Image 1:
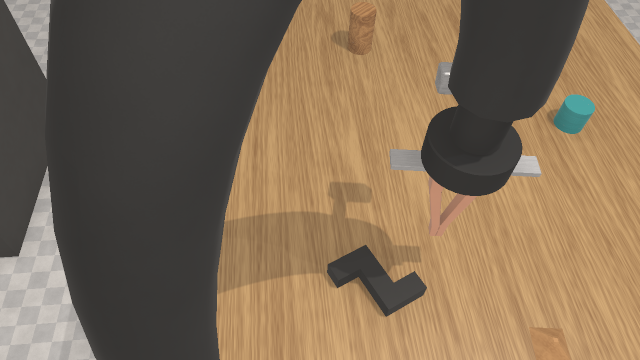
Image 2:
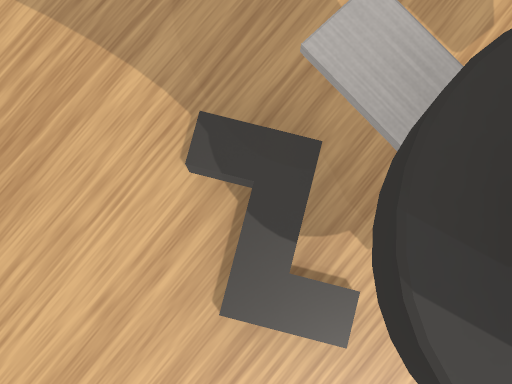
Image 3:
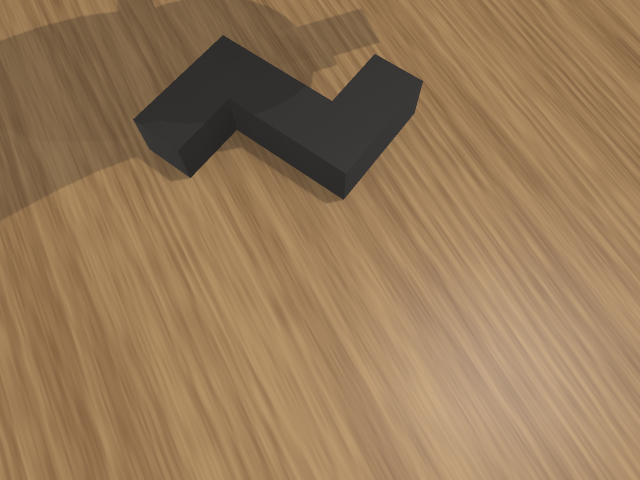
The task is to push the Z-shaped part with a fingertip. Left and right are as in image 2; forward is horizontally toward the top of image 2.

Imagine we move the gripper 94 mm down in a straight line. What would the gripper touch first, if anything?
The table
